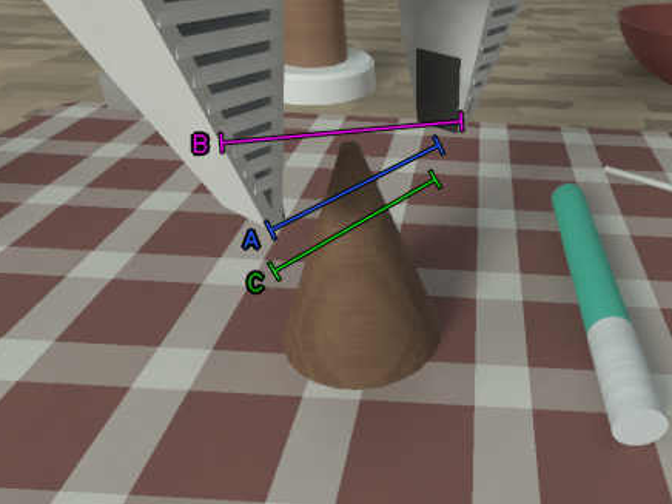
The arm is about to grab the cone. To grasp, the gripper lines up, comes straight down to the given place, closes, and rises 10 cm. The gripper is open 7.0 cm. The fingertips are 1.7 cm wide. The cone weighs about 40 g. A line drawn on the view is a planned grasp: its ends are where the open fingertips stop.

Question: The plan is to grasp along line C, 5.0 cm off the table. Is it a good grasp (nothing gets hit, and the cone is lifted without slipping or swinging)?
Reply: Yes.
